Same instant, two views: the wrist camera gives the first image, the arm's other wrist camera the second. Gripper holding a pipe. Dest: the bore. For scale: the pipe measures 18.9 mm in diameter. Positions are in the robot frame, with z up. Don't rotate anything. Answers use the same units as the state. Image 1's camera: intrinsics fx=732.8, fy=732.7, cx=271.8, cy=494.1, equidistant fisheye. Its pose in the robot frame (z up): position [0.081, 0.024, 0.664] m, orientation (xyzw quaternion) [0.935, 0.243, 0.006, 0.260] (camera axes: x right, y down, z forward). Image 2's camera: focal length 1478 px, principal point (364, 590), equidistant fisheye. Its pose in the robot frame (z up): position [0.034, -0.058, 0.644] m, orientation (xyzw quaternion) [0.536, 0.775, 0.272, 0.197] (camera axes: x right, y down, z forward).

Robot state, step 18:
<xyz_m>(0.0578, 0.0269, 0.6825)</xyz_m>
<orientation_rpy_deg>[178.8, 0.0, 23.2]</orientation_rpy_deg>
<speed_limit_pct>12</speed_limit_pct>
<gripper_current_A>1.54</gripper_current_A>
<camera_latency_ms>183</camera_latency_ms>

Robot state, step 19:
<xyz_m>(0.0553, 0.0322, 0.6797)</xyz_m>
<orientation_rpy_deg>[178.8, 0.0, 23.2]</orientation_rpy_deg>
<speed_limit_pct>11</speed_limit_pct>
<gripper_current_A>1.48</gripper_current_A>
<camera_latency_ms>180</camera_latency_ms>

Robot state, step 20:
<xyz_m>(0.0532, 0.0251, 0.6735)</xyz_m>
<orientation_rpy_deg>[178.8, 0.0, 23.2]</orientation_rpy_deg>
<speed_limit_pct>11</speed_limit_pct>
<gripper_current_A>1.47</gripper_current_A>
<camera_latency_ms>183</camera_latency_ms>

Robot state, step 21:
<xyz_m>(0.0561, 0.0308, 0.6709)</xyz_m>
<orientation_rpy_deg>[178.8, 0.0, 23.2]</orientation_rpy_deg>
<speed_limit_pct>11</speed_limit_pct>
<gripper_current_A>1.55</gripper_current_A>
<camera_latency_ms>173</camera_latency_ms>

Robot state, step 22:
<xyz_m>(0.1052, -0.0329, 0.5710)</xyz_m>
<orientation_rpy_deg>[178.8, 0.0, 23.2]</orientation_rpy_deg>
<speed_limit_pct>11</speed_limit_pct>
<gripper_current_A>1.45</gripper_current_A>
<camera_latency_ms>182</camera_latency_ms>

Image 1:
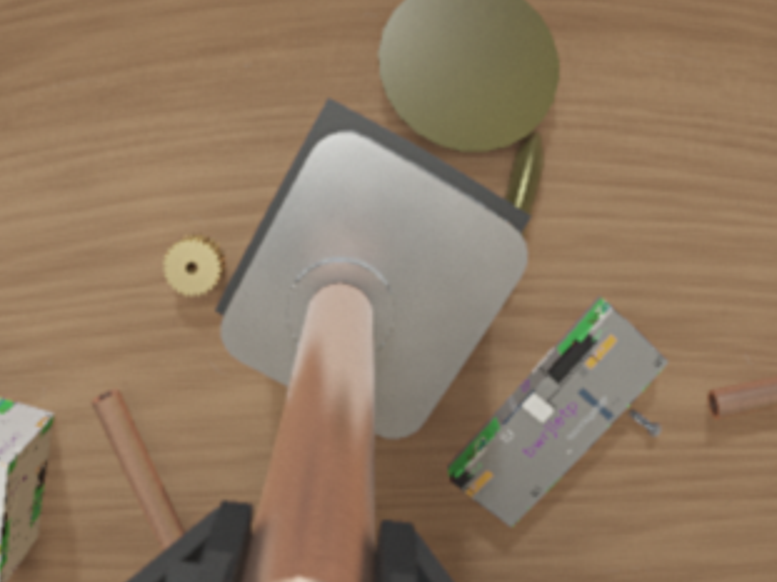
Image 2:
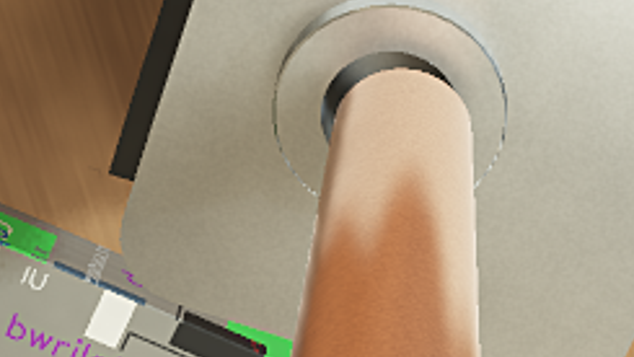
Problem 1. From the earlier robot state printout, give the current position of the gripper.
(0.1052, -0.0329, 0.5710)
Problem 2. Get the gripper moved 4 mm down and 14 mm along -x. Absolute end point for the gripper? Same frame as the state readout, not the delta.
(0.0912, -0.0329, 0.5670)
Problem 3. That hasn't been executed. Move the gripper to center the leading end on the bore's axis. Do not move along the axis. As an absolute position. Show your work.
Now at (0.1052, -0.0329, 0.5710)
Move by (0.0007, -0.0015, 0.0000)
x: 0.1052 + 0.0007 = 0.1059
y: -0.0329 - 0.0015 = -0.0344
z: 0.5710 + 0.0000 = 0.5710
Final answer: (0.1059, -0.0344, 0.5710)
